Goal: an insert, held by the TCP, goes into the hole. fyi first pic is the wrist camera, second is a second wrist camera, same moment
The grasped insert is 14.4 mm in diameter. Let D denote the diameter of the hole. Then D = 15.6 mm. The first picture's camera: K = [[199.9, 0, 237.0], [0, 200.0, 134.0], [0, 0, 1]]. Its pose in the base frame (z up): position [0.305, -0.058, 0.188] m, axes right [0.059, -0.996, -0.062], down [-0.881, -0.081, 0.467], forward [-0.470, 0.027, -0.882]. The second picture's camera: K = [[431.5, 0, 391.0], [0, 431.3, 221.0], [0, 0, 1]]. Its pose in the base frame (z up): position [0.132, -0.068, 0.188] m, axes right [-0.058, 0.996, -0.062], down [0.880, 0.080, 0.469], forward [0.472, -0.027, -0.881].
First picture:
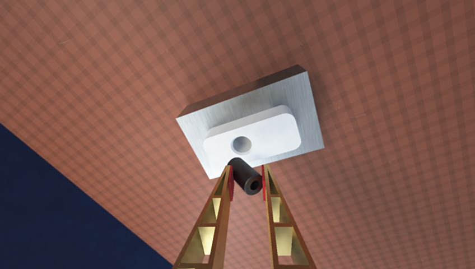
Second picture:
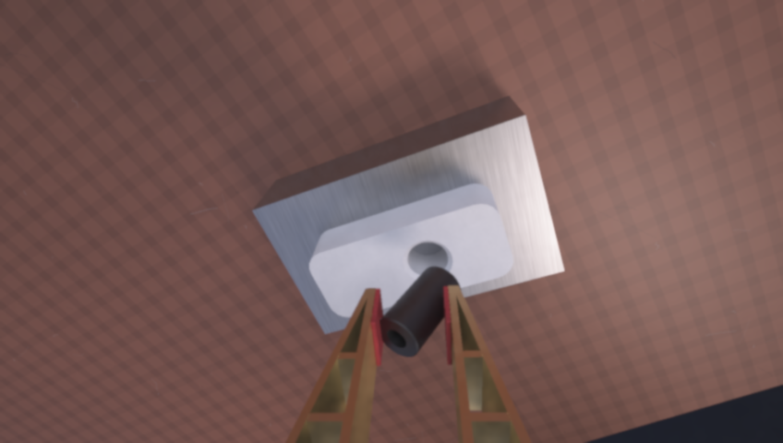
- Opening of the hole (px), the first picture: (242,145)
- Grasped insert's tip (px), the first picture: (235,166)
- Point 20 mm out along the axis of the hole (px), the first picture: (240,160)
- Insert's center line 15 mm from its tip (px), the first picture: (245,176)
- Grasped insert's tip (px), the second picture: (441,284)
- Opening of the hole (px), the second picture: (427,261)
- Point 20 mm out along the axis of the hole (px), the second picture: (428,294)
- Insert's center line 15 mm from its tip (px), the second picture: (417,313)
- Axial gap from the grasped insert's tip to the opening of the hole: 20.7 mm
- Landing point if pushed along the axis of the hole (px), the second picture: (439,251)
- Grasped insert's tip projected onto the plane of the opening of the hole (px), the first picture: (237,150)
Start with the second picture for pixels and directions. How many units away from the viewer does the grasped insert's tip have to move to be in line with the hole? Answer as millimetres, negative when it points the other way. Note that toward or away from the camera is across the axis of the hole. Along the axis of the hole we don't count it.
4.6
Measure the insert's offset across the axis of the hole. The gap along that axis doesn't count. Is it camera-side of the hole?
Yes.
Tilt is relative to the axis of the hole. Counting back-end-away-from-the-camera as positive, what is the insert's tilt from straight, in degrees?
5 degrees
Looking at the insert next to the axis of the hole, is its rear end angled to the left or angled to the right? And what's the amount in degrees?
31° left
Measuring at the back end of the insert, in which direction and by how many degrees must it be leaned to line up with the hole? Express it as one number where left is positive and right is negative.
-31°
